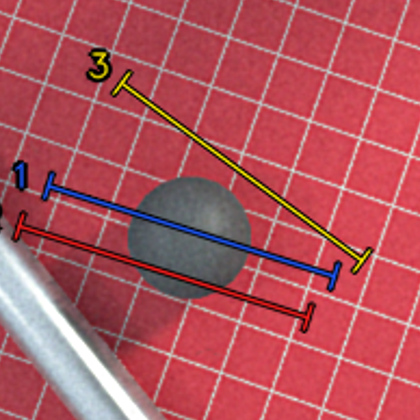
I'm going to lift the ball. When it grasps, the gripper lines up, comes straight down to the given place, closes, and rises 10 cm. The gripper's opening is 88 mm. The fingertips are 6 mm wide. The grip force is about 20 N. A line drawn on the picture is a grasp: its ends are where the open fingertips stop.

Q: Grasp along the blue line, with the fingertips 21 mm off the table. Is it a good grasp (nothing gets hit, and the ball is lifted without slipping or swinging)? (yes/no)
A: yes
